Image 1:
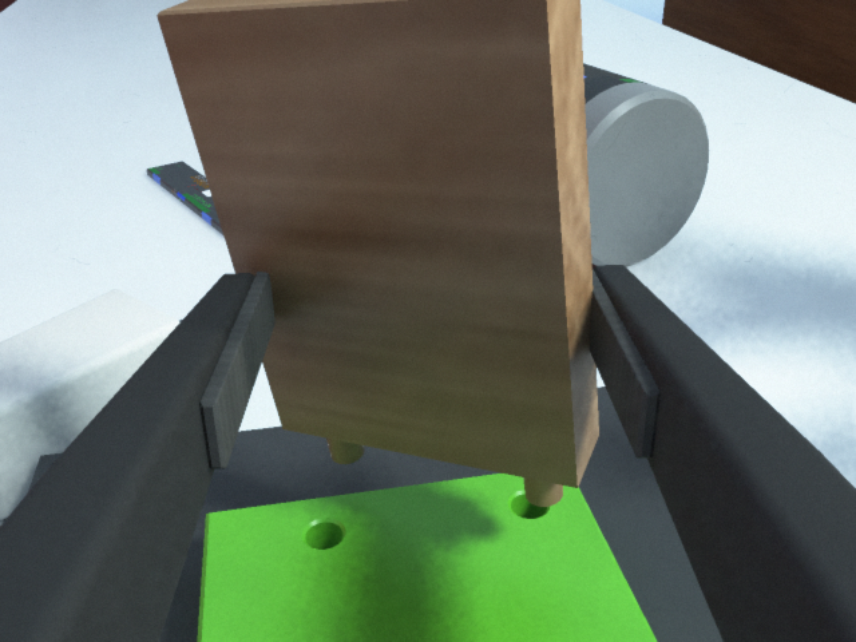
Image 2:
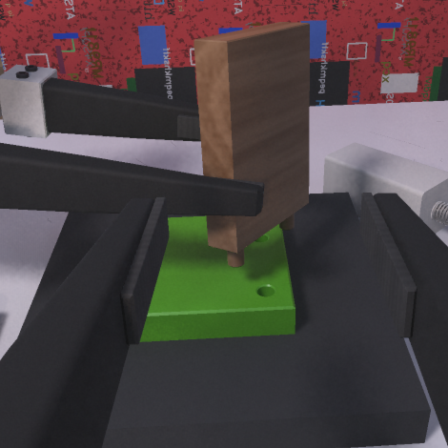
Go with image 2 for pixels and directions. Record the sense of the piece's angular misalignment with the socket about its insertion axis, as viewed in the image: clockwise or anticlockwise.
clockwise
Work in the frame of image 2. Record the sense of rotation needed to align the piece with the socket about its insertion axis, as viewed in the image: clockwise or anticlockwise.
anticlockwise
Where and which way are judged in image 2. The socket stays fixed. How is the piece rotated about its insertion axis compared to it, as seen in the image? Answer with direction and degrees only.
clockwise 35 degrees
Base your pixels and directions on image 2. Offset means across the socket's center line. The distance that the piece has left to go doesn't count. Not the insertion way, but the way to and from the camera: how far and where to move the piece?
2 mm farther from the camera
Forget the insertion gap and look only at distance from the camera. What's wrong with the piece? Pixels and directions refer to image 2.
Too close to the camera.
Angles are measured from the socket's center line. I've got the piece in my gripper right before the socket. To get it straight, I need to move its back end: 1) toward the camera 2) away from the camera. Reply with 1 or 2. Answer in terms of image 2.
1
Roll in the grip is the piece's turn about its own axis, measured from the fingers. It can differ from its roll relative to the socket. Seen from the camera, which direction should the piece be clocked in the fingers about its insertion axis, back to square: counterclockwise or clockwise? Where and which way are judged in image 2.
counterclockwise
